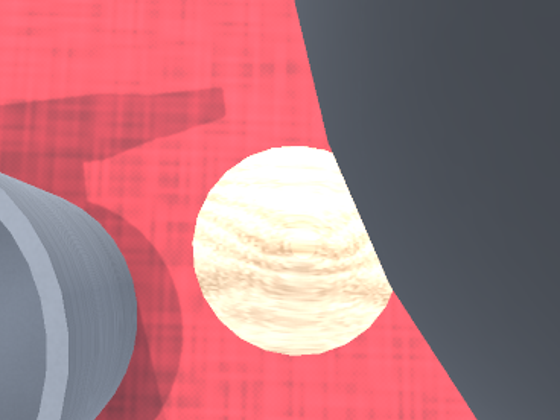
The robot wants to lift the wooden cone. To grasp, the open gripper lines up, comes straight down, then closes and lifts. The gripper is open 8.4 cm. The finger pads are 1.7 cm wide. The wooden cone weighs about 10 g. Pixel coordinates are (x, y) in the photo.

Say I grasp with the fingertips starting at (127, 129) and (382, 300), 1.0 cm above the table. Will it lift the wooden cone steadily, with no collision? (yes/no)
no
